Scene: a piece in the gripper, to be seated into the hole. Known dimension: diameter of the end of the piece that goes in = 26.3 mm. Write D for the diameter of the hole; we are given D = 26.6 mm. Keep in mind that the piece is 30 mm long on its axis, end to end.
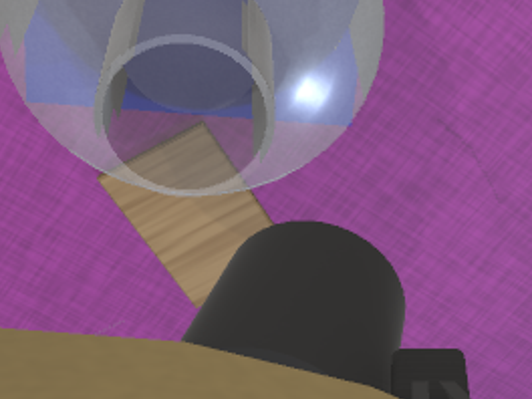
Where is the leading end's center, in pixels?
[314, 300]

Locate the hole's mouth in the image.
[185, 118]

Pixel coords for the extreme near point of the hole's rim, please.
[183, 42]

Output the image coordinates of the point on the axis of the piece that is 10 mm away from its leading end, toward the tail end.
[298, 343]

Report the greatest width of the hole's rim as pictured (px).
165 px

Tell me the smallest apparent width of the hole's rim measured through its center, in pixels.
145 px

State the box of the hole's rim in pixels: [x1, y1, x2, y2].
[103, 43, 266, 189]

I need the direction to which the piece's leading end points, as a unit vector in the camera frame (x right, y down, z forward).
[0.14, -0.51, 0.85]

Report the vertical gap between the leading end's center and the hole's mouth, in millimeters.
46.9 mm

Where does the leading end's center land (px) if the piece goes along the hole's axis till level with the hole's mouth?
[299, 142]

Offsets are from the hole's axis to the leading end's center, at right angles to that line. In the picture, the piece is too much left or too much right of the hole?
Too much right

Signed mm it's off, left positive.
-18.8 mm

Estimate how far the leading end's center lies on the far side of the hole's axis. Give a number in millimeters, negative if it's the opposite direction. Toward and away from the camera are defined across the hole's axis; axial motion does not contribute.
4.1

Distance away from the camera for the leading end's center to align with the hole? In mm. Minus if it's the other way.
-4.1

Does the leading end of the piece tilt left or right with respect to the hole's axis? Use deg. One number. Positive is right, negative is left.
15

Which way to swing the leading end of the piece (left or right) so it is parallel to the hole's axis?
Left
